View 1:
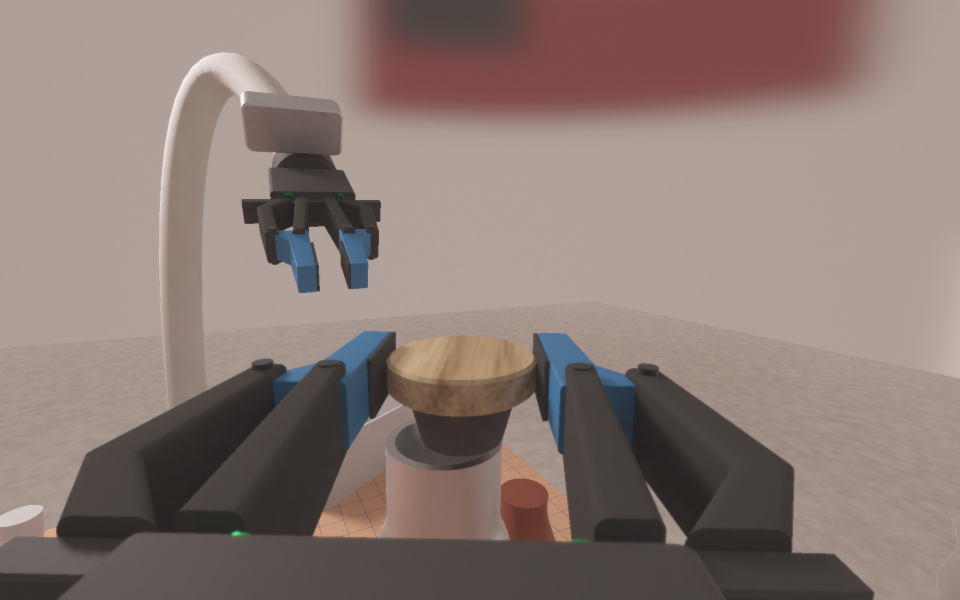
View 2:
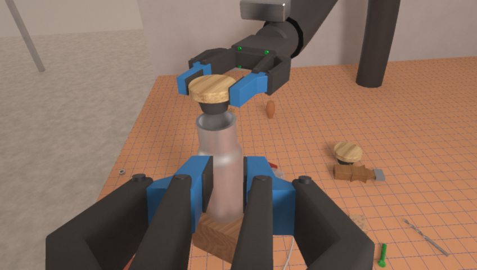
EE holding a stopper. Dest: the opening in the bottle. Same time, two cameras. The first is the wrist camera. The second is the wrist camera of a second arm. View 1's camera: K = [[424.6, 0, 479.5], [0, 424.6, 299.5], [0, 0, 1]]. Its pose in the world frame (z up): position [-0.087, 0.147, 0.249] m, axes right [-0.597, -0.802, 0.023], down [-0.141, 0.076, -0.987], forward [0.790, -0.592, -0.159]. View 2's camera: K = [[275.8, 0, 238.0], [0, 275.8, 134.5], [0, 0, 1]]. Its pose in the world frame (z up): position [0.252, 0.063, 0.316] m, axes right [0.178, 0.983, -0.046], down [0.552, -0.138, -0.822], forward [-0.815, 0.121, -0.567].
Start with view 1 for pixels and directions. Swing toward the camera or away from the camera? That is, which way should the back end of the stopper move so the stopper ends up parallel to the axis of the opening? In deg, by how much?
1° away

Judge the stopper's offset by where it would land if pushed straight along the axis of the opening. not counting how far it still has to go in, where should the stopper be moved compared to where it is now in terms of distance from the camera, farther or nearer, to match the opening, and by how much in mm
farther, 9.5 mm

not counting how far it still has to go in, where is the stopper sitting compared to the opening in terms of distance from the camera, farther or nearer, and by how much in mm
nearer, 9.5 mm
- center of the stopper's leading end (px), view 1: (462, 434)
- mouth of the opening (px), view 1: (444, 438)
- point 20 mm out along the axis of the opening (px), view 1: (445, 381)
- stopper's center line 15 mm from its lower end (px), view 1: (462, 389)
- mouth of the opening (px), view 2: (216, 119)
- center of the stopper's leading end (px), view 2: (214, 108)
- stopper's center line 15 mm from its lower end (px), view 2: (213, 94)
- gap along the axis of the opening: 6.2 mm
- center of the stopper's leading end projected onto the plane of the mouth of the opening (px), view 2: (215, 113)
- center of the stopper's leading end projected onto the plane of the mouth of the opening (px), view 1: (462, 453)

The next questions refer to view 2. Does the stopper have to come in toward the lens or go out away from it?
in

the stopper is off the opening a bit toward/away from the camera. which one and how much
away, 11.1 mm
